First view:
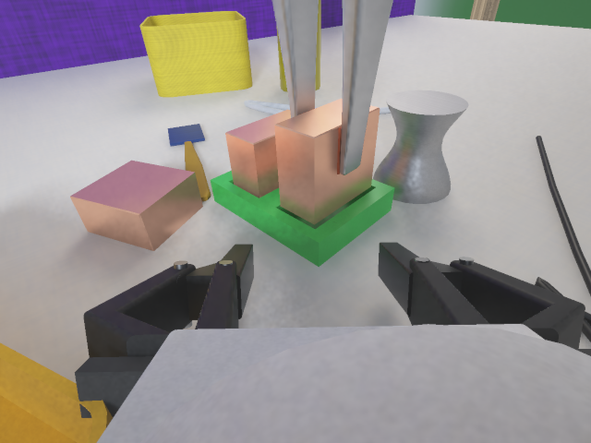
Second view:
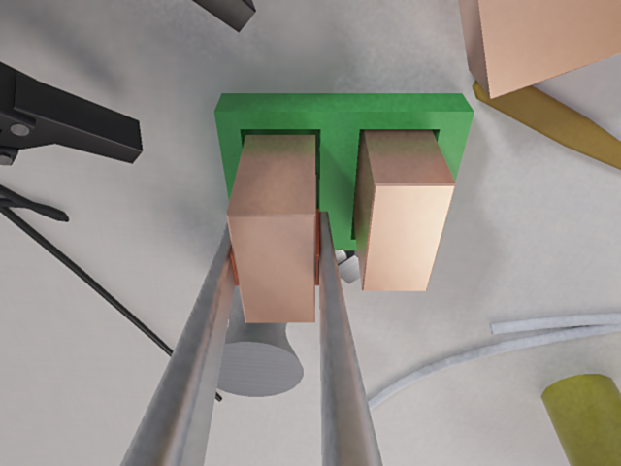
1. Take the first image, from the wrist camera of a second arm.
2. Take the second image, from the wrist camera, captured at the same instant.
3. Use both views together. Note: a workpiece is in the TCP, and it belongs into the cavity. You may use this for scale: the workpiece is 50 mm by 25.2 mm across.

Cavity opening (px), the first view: [327, 197]
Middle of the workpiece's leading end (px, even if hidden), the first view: [327, 196]
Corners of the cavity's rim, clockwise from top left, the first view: [275, 207], [337, 171], [376, 187], [315, 229]
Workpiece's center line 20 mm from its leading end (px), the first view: [328, 165]
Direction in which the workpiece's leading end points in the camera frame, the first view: [0.04, 0.80, 0.60]
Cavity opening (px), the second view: [283, 190]
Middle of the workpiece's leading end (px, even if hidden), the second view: [283, 190]
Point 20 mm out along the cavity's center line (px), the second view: [280, 221]
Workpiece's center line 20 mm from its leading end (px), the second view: [281, 221]
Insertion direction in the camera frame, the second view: [0.00, -0.66, 0.75]
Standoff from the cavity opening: 0 mm
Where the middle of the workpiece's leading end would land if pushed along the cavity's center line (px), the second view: [283, 190]
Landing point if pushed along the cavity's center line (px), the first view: [327, 197]
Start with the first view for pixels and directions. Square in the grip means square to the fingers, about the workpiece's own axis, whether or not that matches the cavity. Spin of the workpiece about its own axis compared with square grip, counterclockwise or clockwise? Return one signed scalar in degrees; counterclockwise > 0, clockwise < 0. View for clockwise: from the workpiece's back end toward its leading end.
0.0
